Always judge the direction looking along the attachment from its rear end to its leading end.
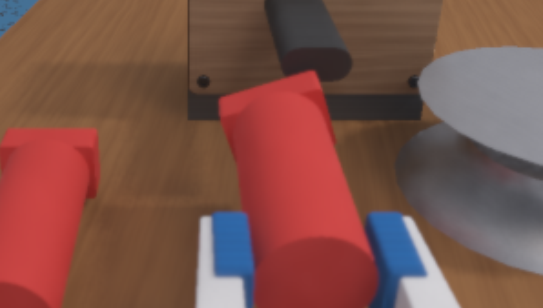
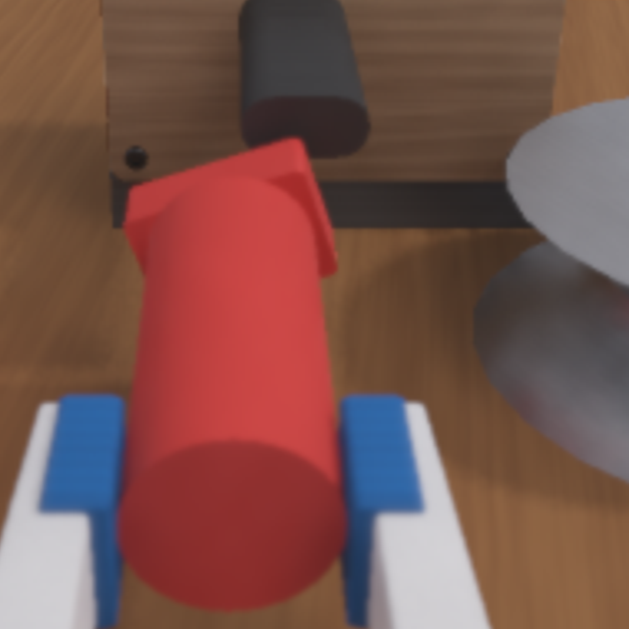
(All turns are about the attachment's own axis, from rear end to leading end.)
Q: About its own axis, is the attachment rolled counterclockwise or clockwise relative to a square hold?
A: counterclockwise
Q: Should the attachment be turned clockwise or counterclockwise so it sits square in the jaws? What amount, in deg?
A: clockwise, 19 degrees
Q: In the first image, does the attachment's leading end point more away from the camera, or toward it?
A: away
